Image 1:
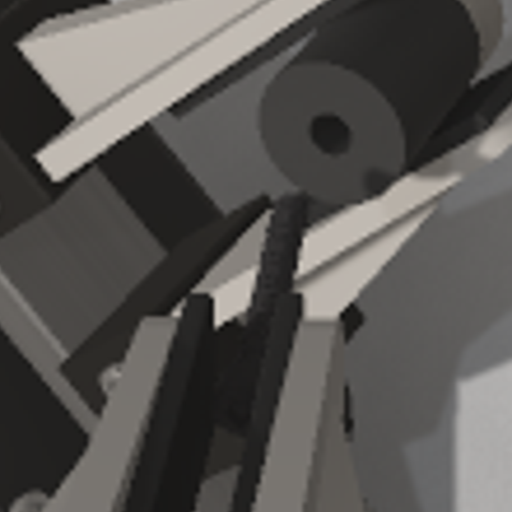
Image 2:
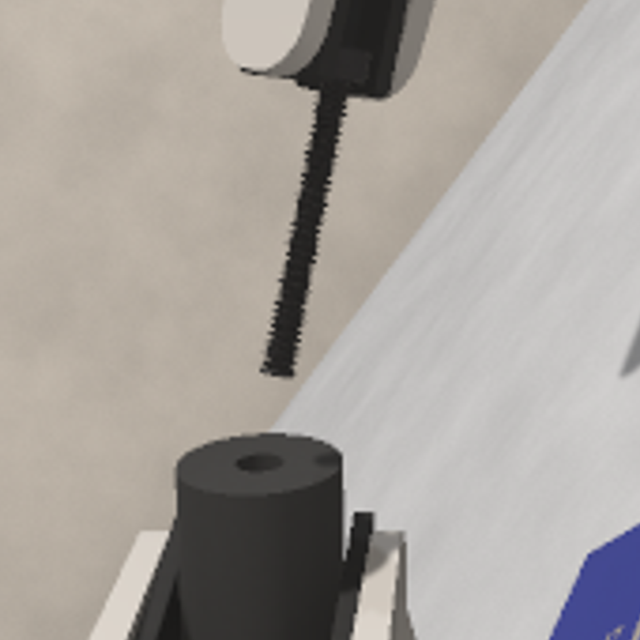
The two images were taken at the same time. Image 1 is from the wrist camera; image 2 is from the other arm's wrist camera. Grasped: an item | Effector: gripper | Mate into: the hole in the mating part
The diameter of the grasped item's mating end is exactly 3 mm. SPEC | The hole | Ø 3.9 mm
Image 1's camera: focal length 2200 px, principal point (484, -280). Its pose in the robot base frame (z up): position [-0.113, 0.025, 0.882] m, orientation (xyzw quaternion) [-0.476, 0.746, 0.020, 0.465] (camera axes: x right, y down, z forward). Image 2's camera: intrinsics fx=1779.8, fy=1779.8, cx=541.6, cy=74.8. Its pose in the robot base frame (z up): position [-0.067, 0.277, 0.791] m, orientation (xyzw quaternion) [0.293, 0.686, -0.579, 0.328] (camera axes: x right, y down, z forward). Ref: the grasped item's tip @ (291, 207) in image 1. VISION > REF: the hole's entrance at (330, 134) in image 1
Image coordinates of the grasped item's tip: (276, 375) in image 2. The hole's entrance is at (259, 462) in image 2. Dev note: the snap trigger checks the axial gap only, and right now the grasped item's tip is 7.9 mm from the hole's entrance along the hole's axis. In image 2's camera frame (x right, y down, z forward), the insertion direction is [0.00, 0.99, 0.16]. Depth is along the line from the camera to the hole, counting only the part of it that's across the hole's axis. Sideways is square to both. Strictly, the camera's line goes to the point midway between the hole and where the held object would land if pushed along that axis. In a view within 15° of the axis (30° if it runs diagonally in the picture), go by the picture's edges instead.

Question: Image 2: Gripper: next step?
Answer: Tilt the item's tail end 13° to the left and 13° nearer to the camera, pivoting on its tip. Move the item 1.5 mm to the left and 1.8 mm further from the camera. Then slide it straight in.
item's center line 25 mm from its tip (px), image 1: (247, 398)
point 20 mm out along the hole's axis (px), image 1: (221, 264)
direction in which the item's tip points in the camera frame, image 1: [0.04, -0.32, 0.95]
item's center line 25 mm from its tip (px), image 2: (339, 66)
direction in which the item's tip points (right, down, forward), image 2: [-0.19, 0.98, -0.10]
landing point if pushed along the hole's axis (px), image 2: (279, 469)
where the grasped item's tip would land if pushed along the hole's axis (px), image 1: (331, 159)
